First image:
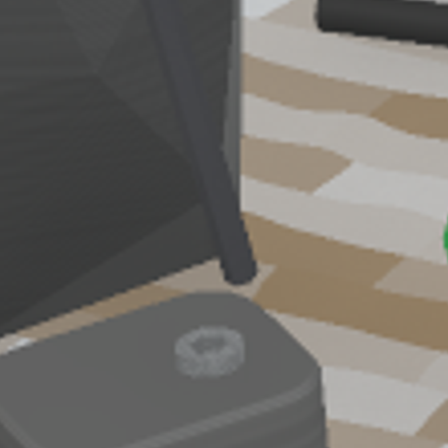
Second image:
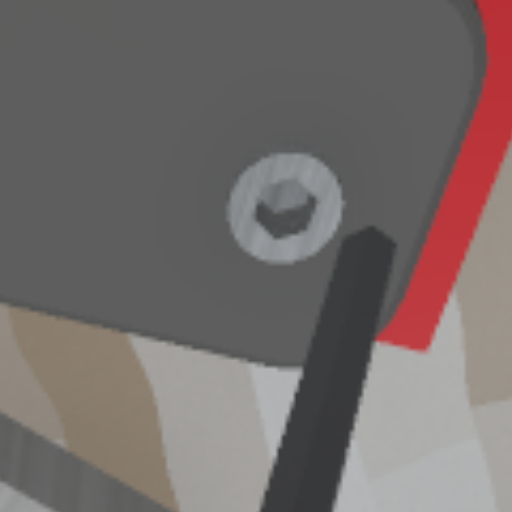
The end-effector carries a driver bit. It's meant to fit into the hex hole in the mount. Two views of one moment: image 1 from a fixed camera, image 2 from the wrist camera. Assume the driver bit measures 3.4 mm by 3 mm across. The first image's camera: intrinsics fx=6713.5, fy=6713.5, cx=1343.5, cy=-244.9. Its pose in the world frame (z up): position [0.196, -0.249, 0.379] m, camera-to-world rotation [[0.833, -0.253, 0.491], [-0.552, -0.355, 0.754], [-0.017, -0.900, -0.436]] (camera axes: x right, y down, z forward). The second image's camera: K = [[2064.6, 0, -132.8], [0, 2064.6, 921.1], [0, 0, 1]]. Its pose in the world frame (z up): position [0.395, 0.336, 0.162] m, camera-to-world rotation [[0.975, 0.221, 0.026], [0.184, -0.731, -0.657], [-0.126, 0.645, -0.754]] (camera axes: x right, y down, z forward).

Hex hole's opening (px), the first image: (209, 344)
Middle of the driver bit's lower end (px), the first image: (242, 278)
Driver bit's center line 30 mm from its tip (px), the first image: (167, 24)
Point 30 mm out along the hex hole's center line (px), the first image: (181, 76)
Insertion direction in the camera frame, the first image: [0.02, 0.90, 0.44]
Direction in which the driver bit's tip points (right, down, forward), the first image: [0.16, 0.85, 0.50]
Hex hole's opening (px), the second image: (285, 208)
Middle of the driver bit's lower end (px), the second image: (367, 254)
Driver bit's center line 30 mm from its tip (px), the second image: (305, 480)
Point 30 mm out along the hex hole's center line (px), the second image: (301, 450)
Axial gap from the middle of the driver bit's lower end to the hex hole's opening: 5.7 mm
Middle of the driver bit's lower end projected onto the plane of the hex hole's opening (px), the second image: (362, 214)
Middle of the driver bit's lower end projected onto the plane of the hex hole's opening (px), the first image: (247, 328)

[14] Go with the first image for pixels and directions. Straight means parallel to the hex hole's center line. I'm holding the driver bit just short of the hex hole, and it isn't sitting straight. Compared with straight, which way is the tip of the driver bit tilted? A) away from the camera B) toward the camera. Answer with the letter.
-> A

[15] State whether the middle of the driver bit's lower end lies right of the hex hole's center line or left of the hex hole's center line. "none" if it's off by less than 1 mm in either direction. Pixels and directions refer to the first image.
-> Right

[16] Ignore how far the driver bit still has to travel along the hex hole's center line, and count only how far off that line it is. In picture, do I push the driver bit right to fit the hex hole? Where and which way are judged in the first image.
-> No

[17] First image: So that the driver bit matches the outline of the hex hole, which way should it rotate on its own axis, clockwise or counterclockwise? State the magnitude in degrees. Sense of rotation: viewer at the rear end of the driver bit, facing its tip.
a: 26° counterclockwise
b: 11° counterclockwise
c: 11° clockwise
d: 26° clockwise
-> c

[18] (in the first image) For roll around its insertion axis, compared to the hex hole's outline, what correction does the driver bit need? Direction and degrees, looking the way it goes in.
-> Clockwise 11°

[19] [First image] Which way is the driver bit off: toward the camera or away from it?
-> Away from the camera, 2.3 mm.

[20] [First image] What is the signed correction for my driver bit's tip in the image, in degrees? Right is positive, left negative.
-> -9°

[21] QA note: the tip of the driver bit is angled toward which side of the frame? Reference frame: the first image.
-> Right

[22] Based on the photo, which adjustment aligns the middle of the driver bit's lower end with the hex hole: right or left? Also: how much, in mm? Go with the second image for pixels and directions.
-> Left, 4.3 mm

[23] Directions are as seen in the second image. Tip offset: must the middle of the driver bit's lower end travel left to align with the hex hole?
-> Yes

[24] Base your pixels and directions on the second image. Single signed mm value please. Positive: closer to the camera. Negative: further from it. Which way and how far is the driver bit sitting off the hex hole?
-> -1.2

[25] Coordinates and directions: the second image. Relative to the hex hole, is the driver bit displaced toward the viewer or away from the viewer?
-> Away from the viewer
